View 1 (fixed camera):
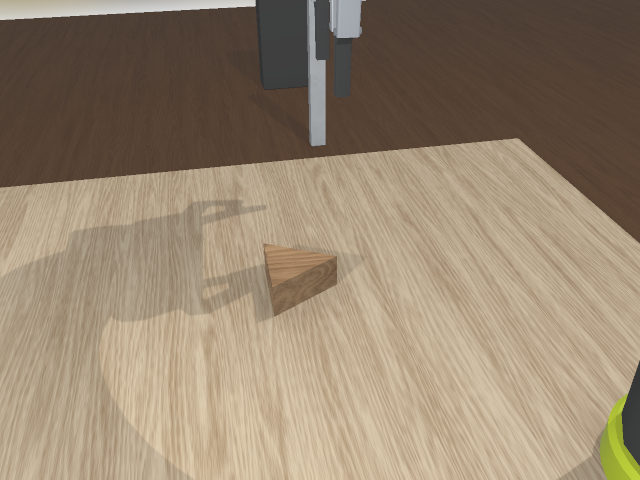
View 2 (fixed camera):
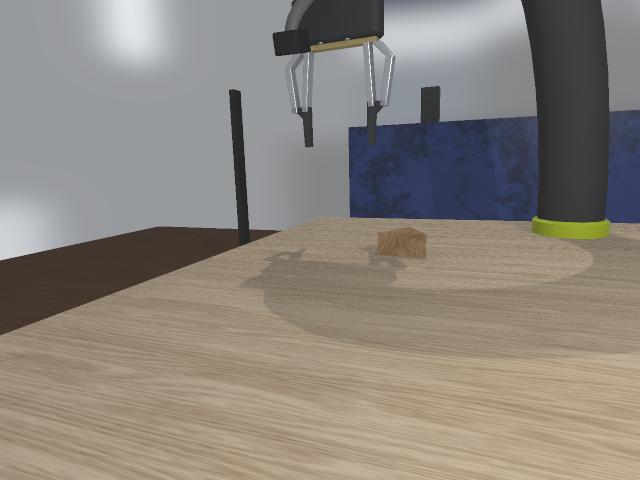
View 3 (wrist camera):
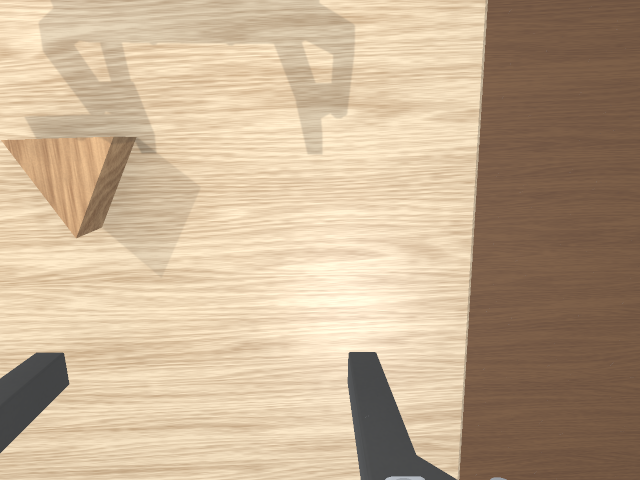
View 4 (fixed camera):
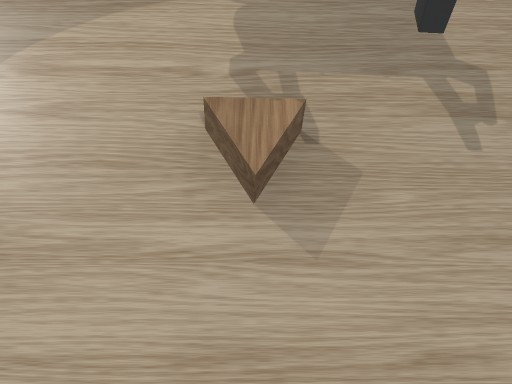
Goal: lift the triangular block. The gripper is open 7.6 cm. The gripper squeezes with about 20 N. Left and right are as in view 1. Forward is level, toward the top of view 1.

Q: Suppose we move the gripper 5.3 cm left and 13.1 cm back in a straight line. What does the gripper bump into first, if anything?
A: Nothing
